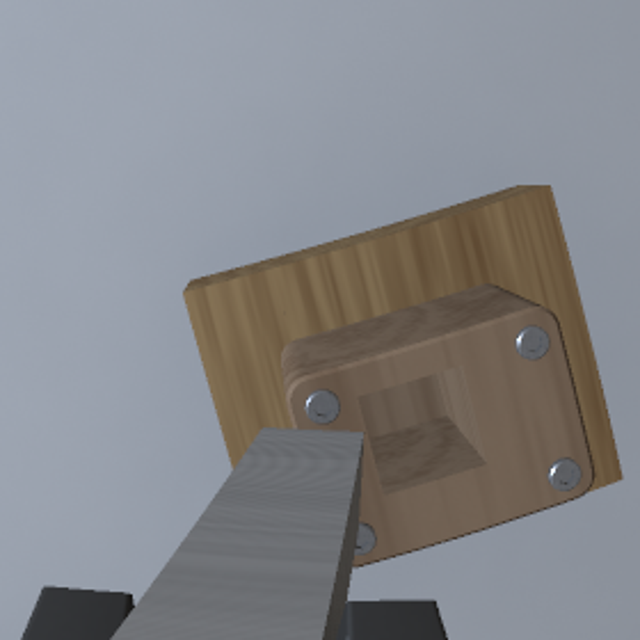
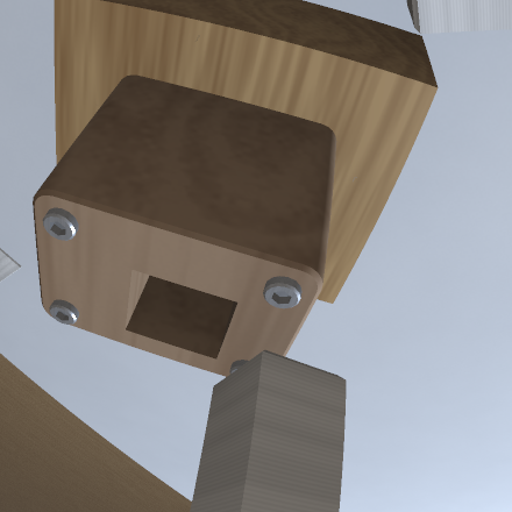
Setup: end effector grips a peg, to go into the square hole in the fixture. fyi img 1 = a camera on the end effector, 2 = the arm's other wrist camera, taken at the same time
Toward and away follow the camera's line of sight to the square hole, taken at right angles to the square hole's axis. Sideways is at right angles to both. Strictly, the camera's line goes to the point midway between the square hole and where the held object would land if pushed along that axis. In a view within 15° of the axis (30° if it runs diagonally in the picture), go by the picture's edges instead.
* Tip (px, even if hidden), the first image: (311, 476)
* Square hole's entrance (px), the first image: (423, 431)
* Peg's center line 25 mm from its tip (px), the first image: (295, 520)
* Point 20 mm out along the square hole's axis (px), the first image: (444, 463)
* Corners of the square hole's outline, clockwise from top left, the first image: (357, 396), (462, 365), (487, 464), (383, 495)
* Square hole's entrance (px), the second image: (177, 317)
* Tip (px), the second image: (278, 378)
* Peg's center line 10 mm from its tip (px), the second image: (272, 435)
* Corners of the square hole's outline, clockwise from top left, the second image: (131, 269), (237, 302), (216, 359), (125, 329)
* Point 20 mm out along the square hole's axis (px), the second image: (137, 418)
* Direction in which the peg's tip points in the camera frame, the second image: [0.23, -0.70, 0.67]
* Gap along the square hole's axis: 6.0 mm
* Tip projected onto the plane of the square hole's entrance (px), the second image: (284, 348)
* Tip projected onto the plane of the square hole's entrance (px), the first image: (309, 466)
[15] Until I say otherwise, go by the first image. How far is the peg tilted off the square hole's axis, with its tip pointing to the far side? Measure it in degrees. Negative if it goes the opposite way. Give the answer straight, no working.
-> +5
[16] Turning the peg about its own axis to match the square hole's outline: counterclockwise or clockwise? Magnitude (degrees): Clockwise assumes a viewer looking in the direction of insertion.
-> 17° counterclockwise
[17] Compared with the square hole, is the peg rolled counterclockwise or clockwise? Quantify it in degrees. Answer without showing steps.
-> 17° clockwise
